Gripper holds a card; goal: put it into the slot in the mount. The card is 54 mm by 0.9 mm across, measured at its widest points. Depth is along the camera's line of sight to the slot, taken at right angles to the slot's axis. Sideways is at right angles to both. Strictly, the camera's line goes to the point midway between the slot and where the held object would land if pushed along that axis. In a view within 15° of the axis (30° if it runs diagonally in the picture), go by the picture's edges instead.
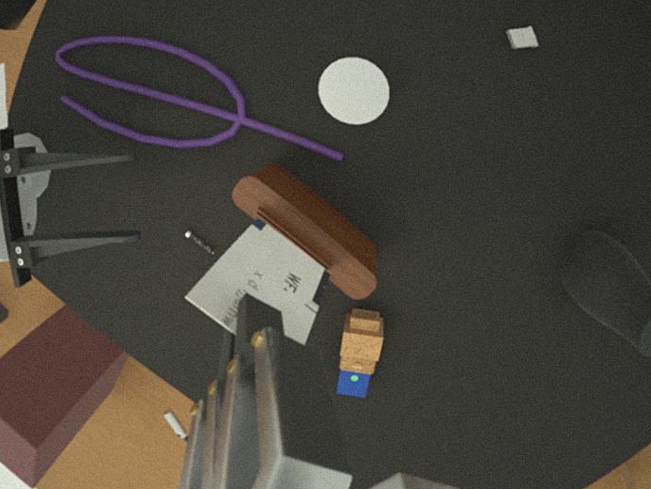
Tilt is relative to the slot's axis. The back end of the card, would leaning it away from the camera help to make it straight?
No
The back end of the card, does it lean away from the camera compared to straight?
Yes
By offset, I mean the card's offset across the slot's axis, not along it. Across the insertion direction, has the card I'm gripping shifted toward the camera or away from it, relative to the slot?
It has shifted away from the camera.
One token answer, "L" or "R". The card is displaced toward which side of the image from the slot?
R
